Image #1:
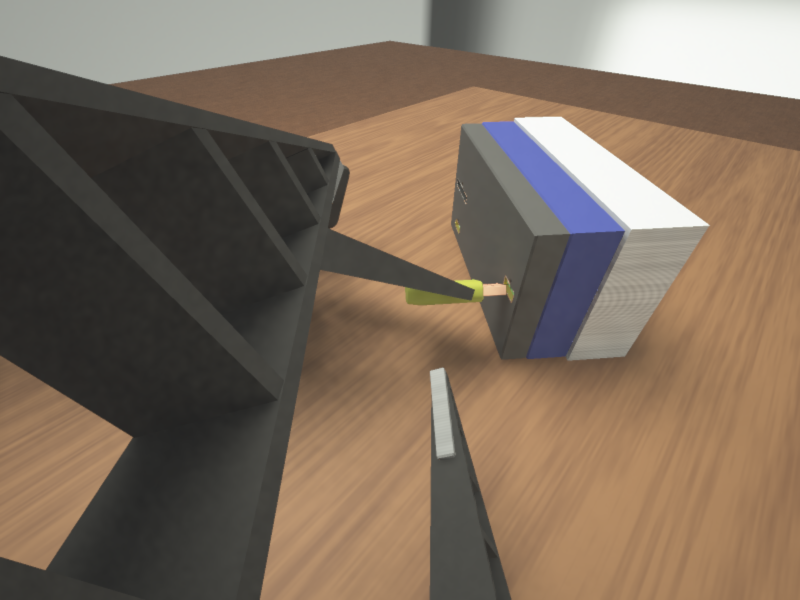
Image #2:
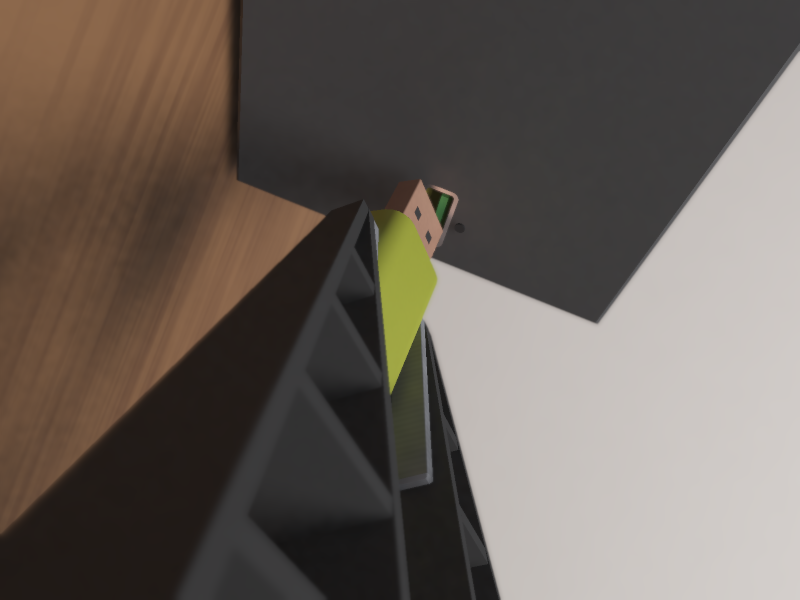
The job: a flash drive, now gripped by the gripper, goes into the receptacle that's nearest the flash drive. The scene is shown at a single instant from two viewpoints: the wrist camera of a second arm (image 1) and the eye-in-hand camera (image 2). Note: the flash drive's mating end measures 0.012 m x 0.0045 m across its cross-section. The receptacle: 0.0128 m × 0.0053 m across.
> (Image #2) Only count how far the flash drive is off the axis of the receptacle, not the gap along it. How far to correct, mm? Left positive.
-2.6 mm
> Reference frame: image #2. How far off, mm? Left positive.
2.6 mm
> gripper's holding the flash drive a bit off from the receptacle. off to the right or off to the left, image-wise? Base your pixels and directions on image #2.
to the left
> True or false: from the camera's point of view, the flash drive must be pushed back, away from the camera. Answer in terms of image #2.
True
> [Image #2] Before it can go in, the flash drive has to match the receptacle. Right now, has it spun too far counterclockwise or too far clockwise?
counterclockwise
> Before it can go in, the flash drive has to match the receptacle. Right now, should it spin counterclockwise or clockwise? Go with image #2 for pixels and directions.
clockwise
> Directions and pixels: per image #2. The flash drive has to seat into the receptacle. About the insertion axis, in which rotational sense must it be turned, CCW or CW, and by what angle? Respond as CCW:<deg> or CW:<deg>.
CW:35
